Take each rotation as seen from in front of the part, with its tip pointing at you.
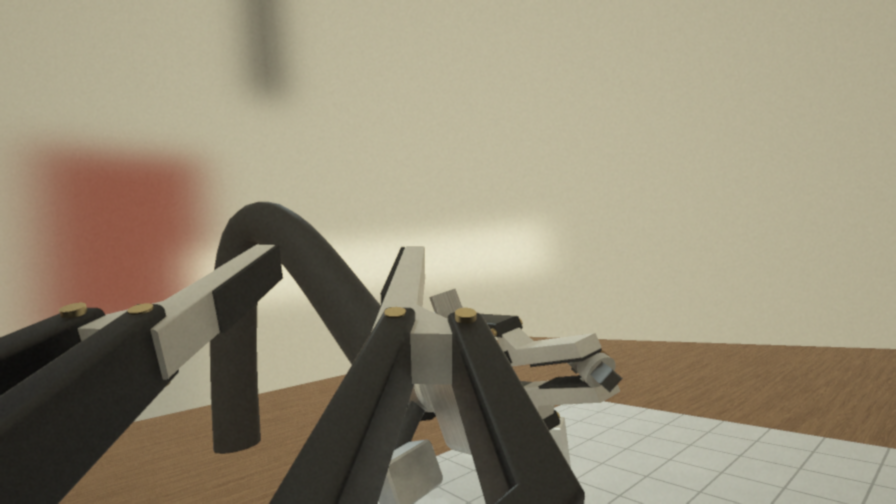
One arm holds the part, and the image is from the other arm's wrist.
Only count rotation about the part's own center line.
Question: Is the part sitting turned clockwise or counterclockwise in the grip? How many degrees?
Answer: Counterclockwise, 27 degrees
